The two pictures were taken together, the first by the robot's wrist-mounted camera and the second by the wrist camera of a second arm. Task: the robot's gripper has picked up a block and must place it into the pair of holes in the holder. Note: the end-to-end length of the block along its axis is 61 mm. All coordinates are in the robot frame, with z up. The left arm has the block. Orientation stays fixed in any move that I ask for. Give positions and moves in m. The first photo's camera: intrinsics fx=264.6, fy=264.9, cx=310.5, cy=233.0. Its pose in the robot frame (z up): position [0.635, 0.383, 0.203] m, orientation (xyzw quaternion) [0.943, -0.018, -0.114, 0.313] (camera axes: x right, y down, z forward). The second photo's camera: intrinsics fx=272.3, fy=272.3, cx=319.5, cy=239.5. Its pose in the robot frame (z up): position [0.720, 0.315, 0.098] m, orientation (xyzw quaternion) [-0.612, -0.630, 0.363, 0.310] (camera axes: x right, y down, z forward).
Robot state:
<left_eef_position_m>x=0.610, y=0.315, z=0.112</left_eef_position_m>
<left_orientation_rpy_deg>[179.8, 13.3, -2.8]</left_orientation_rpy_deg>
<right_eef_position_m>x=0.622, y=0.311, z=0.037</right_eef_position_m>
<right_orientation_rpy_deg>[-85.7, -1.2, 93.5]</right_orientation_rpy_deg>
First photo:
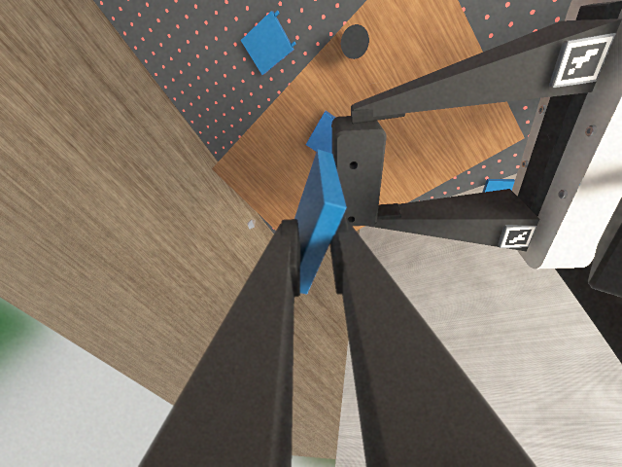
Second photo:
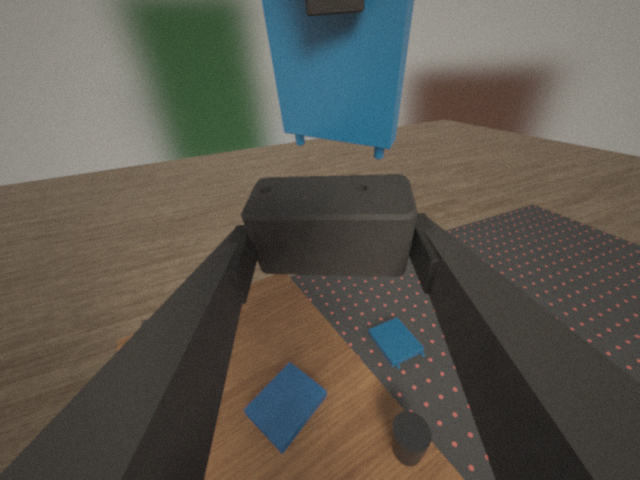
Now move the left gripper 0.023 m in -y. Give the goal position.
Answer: x=0.610, y=0.292, z=0.112
